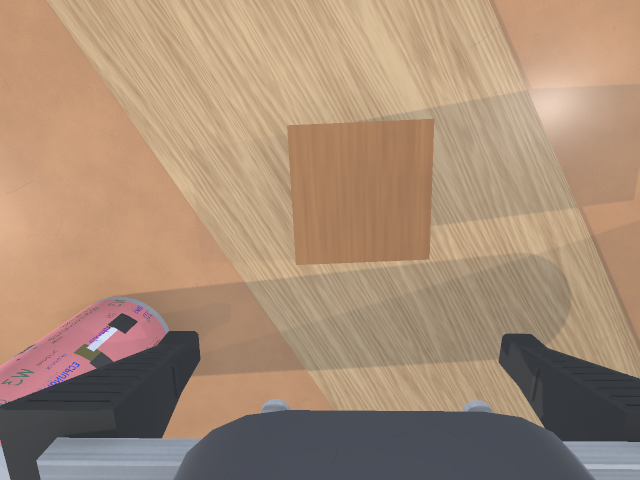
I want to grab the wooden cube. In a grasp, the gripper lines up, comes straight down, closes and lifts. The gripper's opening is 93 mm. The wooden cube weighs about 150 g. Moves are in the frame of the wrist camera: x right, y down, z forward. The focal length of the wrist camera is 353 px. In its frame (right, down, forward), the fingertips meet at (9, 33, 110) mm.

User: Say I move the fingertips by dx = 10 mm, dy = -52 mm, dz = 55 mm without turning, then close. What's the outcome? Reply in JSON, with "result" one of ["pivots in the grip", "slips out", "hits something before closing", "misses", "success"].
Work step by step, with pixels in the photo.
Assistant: Open fingertips: (262, 198) and (461, 199)
Their height above the table: 58 mm
Way in: clear.
The fingers overlap it by 5 mm from their tips.
Width at the pads: 63 mm
Once gripped, the pads press on it head-on.
Weight: about 150 g
Center of mass: (354, 188), 2 mm horizontally from the middle of where it's gripped
The pads can hold that.
Answer: {"result": "success"}

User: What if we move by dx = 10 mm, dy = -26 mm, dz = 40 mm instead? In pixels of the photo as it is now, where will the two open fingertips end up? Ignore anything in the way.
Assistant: (255, 255) and (475, 257)

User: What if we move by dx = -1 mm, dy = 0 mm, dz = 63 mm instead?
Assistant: (241, 307) and (431, 309)

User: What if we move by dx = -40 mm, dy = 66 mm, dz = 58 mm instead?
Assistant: (156, 449) and (352, 450)

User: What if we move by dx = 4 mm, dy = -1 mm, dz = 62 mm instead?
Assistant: (252, 306) and (443, 307)
